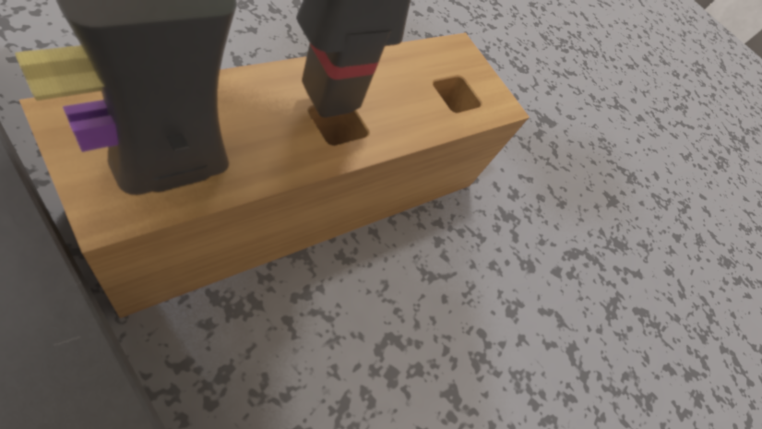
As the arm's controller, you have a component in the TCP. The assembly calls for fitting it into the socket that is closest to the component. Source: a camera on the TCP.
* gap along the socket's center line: 2.2 mm
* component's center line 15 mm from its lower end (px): x=348, y=37

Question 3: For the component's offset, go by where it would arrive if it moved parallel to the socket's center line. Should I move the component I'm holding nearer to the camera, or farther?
I should move it nearer.

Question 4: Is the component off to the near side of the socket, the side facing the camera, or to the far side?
far
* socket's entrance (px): x=339, y=121
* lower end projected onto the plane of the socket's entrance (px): x=327, y=109
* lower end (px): x=329, y=101
